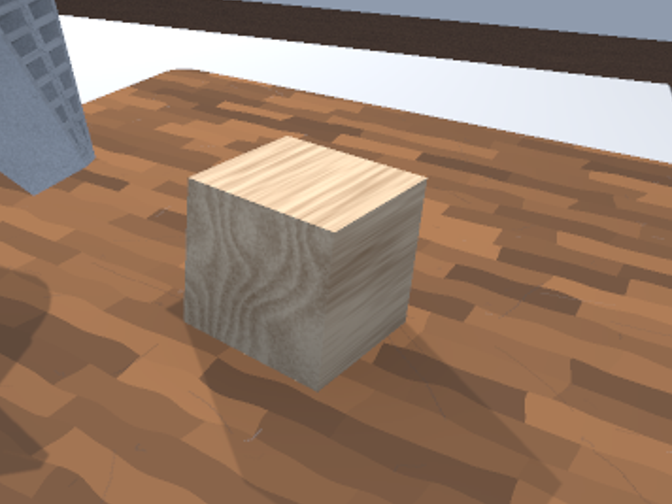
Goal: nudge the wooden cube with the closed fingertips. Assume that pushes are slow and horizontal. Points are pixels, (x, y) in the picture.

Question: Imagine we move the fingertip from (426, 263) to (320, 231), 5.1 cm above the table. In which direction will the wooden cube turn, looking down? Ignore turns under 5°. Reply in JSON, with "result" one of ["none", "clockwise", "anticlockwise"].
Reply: {"result": "clockwise"}

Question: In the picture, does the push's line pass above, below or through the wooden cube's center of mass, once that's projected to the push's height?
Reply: Below it

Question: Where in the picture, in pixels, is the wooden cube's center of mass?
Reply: (300, 252)

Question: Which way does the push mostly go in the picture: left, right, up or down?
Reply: left
